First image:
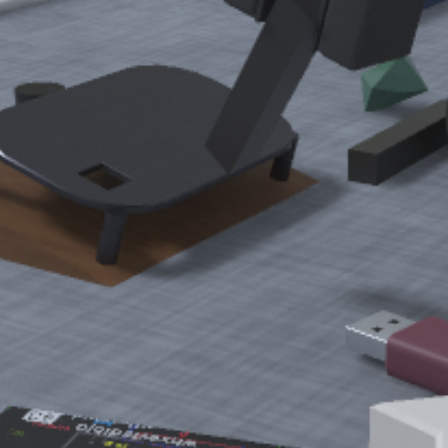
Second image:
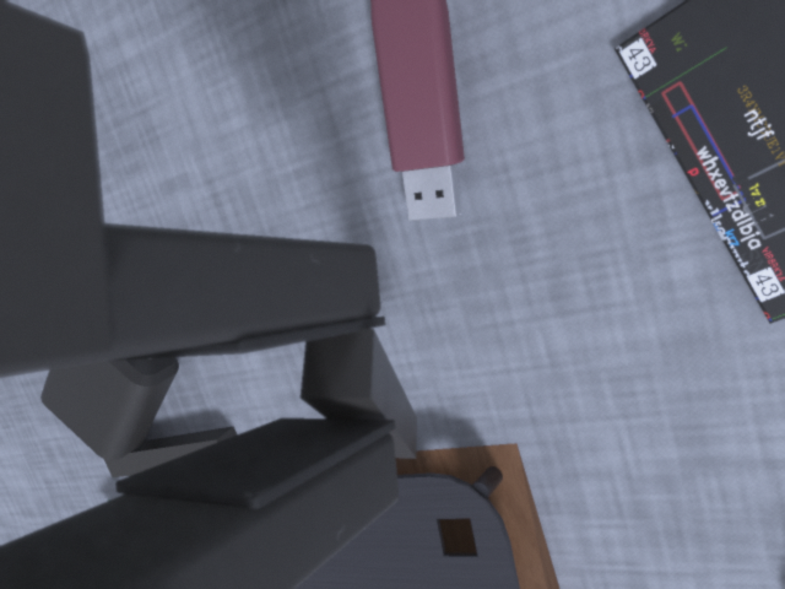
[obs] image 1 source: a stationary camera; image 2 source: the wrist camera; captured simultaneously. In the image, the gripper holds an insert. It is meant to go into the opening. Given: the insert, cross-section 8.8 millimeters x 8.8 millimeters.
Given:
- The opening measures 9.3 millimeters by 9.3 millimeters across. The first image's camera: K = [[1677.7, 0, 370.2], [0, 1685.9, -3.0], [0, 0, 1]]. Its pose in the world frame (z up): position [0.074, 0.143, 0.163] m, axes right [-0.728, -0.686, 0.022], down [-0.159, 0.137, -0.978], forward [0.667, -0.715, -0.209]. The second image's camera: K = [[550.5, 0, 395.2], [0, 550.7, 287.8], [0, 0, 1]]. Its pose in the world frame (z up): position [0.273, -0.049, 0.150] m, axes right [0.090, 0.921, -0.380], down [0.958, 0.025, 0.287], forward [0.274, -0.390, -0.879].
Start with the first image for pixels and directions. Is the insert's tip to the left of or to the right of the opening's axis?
right
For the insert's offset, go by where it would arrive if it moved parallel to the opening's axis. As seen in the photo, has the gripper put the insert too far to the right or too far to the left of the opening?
It has put it too far to the right.
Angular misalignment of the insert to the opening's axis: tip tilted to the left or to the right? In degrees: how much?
left, 7°
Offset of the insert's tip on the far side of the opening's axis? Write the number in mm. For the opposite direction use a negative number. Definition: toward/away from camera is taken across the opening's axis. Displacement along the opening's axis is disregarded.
-17
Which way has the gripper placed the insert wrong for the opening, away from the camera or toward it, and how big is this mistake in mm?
Toward the camera, 17 mm.
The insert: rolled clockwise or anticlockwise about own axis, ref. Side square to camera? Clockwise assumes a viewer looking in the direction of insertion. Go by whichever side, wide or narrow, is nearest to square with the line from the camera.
clockwise
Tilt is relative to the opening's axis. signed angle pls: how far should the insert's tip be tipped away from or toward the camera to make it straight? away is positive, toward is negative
-31°
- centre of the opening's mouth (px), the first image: (105, 176)
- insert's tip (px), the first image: (231, 151)
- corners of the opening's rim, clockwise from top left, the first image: (77, 172), (102, 162), (132, 179), (107, 189)
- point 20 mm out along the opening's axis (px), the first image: (122, 98)
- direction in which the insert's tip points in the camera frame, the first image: [-0.33, 0.58, 0.74]
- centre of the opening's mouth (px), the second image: (456, 537)
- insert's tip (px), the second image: (396, 437)
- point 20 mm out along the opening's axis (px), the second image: (424, 577)
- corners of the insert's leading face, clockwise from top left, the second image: (378, 417), (416, 417), (416, 458), (376, 457)
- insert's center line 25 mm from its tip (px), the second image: (379, 415)
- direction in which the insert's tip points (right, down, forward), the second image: [0.13, 0.40, 0.91]
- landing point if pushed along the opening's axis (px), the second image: (433, 414)
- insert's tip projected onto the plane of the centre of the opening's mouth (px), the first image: (210, 234)
